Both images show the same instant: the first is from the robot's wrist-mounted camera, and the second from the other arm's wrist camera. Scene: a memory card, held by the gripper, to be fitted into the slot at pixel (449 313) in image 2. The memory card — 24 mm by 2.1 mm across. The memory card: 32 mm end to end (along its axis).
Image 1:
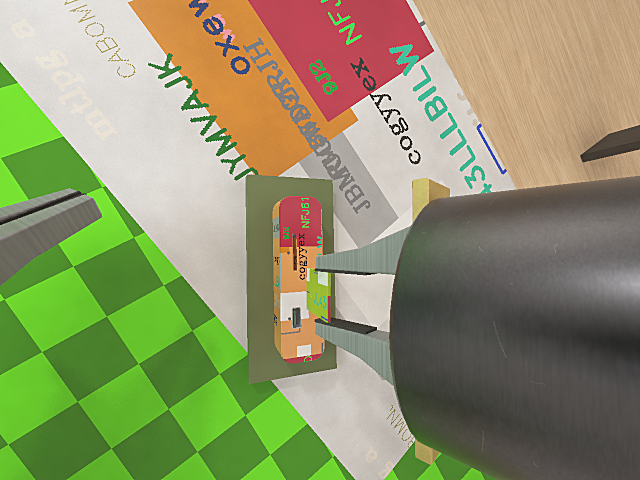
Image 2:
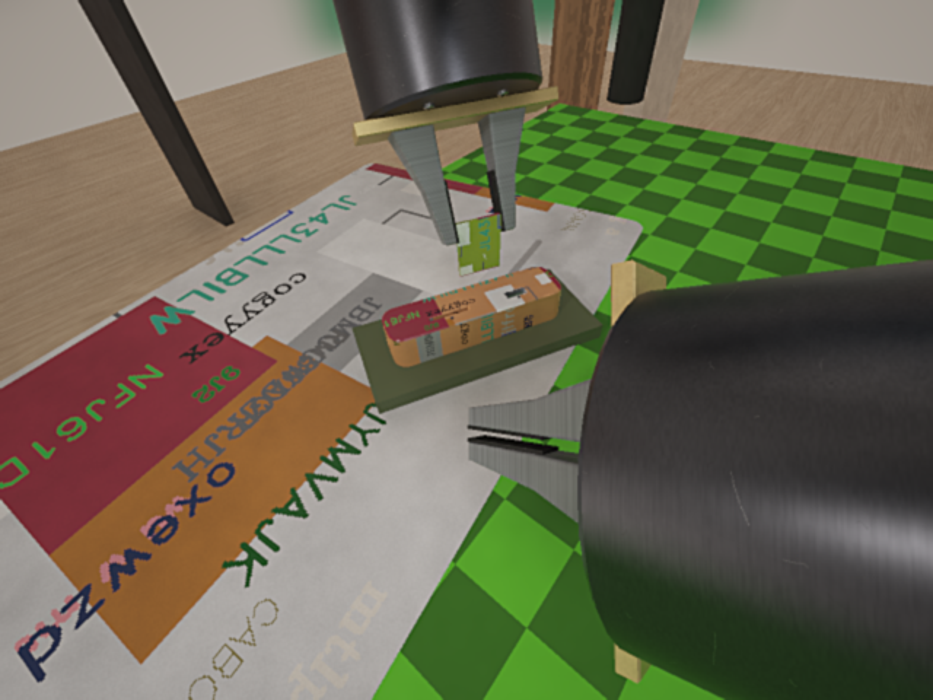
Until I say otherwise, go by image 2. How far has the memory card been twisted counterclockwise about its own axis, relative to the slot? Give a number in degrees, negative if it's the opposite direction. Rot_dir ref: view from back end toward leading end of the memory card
-2
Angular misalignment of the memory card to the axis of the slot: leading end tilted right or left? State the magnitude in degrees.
0°
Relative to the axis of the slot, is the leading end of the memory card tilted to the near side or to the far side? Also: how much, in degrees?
0°
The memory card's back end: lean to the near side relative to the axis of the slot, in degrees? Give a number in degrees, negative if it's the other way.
0
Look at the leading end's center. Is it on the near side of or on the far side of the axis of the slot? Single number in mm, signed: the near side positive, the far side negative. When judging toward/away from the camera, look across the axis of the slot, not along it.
-7
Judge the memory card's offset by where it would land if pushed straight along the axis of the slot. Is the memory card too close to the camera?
No.
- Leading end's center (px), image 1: (308, 288)
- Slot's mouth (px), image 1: (295, 252)
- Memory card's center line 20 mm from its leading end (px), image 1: (320, 293)
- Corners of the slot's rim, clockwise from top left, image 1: (293, 234), (296, 234), (297, 270), (293, 270)
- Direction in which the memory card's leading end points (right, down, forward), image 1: [-0.33, 0.04, 0.94]
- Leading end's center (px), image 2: (479, 270)
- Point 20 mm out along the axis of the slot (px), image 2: (446, 286)
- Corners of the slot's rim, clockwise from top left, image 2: (429, 318), (467, 306), (469, 308), (430, 320)
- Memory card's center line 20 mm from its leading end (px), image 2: (478, 239)
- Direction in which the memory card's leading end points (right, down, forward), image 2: [0.05, 0.69, 0.72]
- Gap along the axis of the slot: 24 mm
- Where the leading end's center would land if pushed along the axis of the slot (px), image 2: (480, 302)
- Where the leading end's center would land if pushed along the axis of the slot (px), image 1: (296, 283)
